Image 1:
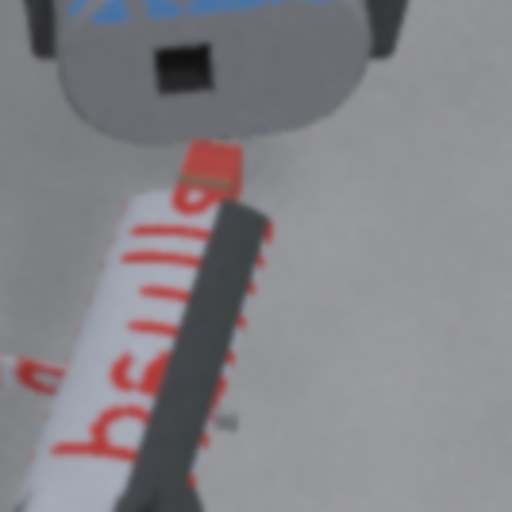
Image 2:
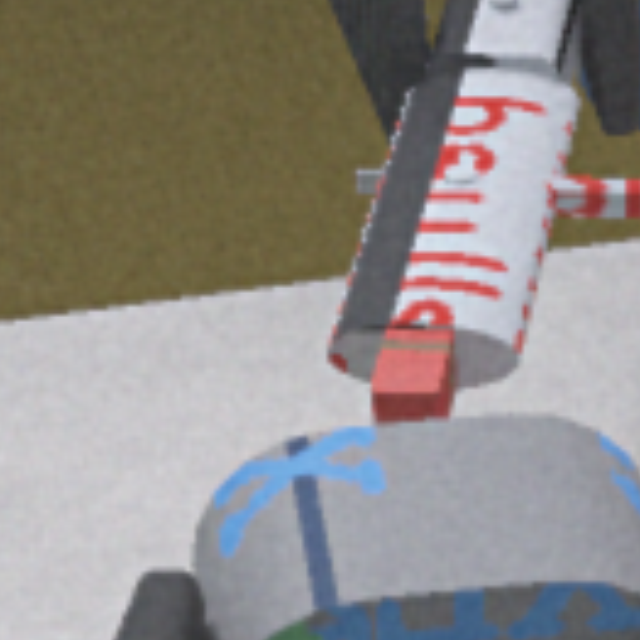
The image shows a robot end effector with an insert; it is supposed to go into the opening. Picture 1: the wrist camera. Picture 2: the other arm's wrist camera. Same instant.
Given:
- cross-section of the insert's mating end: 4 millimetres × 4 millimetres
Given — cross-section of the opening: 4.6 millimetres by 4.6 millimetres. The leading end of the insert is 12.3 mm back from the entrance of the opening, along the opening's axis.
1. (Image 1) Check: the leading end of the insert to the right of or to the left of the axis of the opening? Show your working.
Tip at (217, 162), opening at (184, 69)
Gap along the axis ≈ 12.3 mm
Pushed straight in, it lands at (207, 64)
Its miss has a component of 24.0 px to the right
Scale that way ≈ 12.2 px/mm
Offset = 24.0 / 12.2 = 2.0 mm
Final answer: Right
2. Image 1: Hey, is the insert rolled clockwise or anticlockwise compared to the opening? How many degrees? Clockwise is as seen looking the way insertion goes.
Clockwise, 3 degrees
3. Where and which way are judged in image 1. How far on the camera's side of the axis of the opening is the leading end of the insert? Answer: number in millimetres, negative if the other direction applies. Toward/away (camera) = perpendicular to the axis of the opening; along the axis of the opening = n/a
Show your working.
Image 1: tip at (217, 162), opening at (184, 69)
Image 2: tip at (405, 419), opening at (469, 540)
Let g be the gap along the axis, d the offset away from image 1's camera, and s the offset to the right in image 1
s ≈ 2.0 mm
In image 1 it looks 7.3 mm out along the axis: 0.61 g + 0.79 d - 0.01 s = 7.3
In image 2 it looks 7.9 mm out along the axis: 0.6 g - 0.79 d + 0.15 s = 7.9
Solving: g = 12.3 mm, d = -0.3 mm
Final answer: 0.3
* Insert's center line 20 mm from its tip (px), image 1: (158, 337)
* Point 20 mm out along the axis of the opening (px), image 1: (199, 233)
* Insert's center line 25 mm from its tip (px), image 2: (465, 202)
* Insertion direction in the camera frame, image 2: [0.16, 0.64, -0.75]
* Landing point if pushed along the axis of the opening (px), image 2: (434, 540)
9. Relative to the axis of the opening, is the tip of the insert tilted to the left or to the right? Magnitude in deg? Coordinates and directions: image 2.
Left, 16 degrees
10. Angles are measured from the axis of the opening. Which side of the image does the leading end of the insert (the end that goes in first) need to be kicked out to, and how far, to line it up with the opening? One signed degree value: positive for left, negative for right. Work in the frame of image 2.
-16°
